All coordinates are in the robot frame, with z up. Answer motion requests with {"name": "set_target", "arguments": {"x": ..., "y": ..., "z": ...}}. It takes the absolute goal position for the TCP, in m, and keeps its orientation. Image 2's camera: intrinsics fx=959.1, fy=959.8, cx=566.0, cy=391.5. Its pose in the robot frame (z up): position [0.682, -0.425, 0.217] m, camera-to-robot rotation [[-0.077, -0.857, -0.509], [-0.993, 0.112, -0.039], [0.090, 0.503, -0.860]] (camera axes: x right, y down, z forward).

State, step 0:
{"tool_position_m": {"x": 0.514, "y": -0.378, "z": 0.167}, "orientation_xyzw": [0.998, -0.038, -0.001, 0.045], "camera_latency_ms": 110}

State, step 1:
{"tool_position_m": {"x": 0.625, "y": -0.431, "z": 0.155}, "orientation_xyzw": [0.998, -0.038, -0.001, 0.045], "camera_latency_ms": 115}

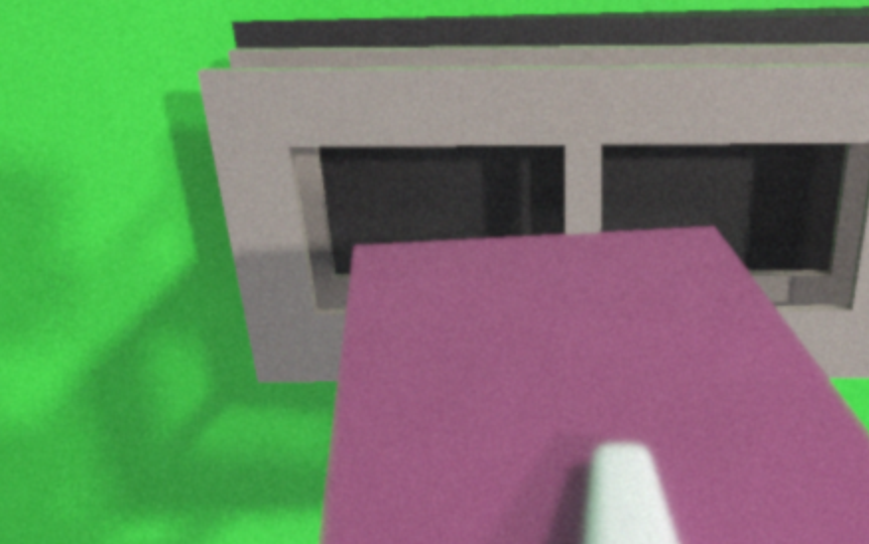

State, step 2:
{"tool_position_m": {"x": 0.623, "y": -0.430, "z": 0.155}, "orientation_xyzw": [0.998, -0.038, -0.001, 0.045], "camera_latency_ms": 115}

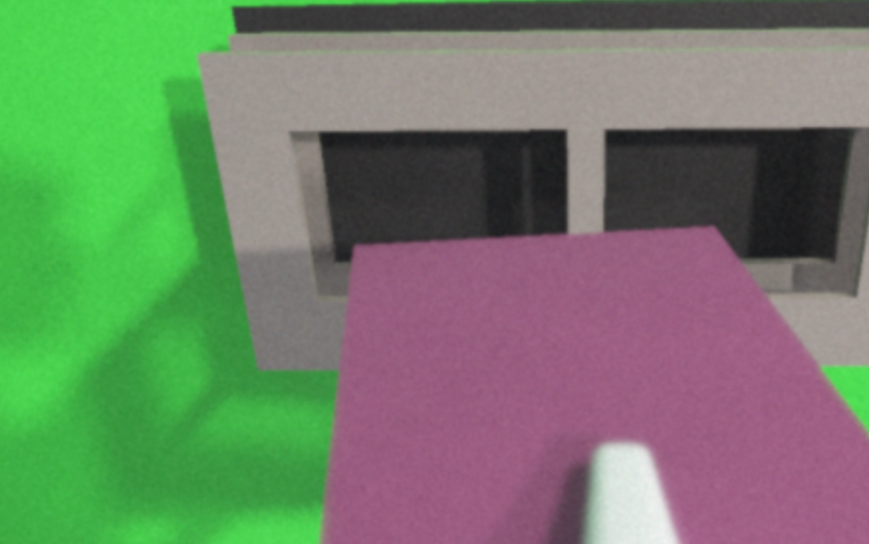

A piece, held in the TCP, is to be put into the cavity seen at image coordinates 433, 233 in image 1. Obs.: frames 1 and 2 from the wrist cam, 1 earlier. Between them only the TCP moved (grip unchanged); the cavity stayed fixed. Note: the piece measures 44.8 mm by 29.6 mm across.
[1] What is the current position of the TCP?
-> {"x": 0.623, "y": -0.430, "z": 0.155}
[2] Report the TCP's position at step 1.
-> {"x": 0.625, "y": -0.431, "z": 0.155}
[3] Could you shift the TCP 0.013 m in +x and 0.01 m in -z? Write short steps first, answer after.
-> Now at {"x": 0.623, "y": -0.430, "z": 0.155}
Move by {"x": 0.013, "y": 0.000, "z": -0.010}
x: 0.623 + 0.013 = 0.636
y: -0.430 + 0.000 = -0.430
z: 0.155 - 0.010 = 0.145
Answer: {"name": "set_target", "arguments": {"x": 0.636, "y": -0.430, "z": 0.145}}
